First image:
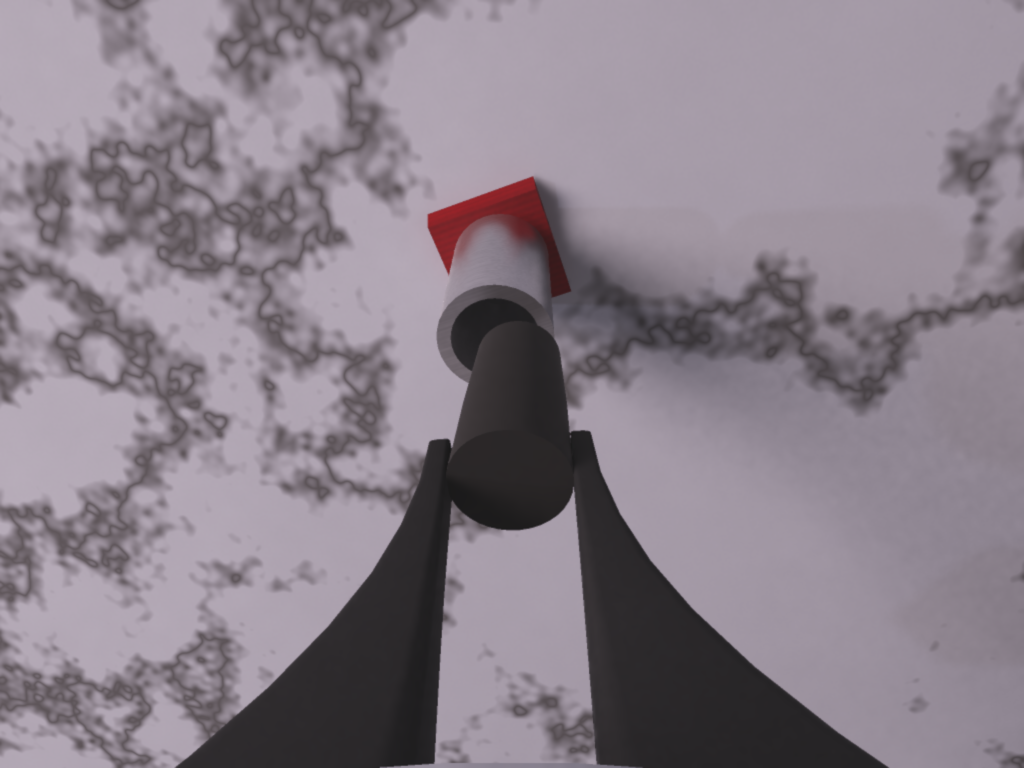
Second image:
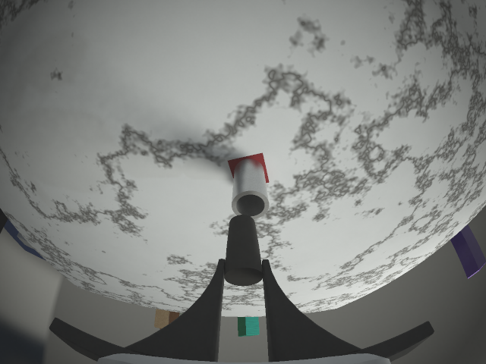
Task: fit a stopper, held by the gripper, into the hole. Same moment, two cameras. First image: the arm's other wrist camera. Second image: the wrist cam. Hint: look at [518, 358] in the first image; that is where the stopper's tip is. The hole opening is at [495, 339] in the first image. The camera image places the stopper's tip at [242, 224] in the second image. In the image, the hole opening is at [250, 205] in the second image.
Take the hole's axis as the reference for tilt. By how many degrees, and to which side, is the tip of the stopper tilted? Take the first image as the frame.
2° to the right

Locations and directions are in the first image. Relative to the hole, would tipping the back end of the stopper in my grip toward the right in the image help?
Yes

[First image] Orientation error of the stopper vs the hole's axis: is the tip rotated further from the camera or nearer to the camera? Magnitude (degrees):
0 degrees

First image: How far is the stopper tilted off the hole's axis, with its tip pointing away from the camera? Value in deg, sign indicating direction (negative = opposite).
0

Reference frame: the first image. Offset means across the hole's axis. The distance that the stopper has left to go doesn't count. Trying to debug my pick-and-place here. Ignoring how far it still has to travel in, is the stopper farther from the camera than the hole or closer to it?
Closer
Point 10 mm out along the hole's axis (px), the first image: [493, 366]
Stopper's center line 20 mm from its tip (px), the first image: [513, 426]
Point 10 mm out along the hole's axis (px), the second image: [250, 217]
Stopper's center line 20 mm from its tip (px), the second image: [243, 254]
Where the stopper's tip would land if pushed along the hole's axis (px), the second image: [242, 209]
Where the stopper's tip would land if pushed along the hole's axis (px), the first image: [519, 325]
